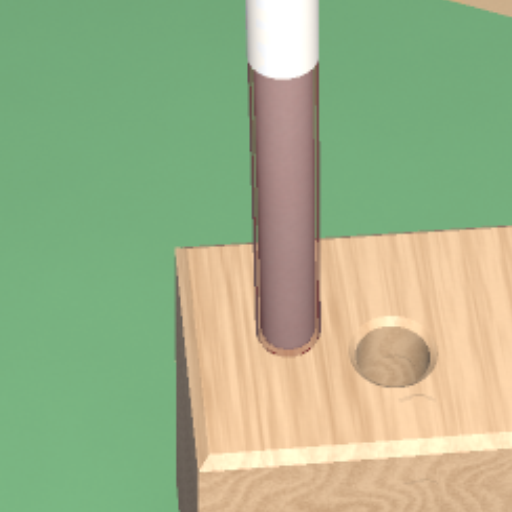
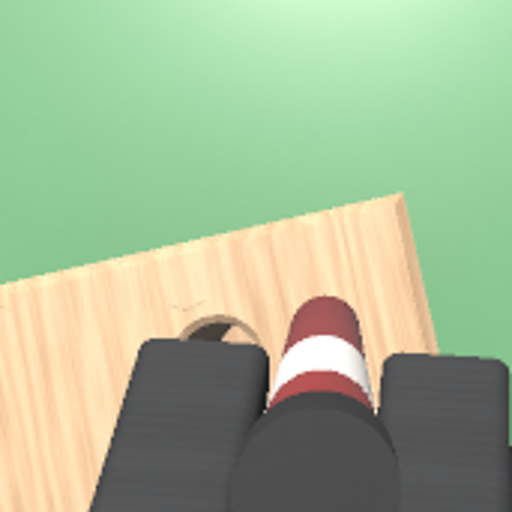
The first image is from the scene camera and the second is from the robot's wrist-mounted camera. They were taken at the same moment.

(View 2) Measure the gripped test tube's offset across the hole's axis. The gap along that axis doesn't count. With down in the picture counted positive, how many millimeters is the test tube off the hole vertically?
-4 mm

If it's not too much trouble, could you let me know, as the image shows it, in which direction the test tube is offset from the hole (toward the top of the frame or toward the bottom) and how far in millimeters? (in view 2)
Toward the top of the frame, 4 mm

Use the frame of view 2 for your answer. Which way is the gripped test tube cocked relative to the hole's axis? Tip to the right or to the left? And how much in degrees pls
3° left

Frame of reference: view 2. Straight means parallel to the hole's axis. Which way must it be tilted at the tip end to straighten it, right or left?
right

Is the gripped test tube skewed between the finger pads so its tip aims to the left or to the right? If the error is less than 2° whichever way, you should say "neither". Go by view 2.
left

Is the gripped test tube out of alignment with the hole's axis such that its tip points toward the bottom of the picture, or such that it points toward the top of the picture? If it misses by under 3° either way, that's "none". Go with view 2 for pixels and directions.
up
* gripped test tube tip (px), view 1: (288, 335)
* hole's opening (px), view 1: (393, 351)
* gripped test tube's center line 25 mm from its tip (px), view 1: (285, 199)
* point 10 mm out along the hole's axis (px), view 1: (397, 305)
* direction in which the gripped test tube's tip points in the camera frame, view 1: [-0.01, 0.71, 0.70]
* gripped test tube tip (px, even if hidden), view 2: (325, 329)
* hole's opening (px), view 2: (217, 362)
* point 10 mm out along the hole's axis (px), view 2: (207, 365)
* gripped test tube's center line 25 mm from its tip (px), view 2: (323, 352)
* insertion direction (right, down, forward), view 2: [-0.07, 0.15, 0.99]
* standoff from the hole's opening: 6 mm
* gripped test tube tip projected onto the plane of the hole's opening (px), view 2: (327, 328)
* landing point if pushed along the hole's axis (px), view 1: (287, 365)

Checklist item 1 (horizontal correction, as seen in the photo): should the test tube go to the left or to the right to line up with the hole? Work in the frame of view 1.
Right
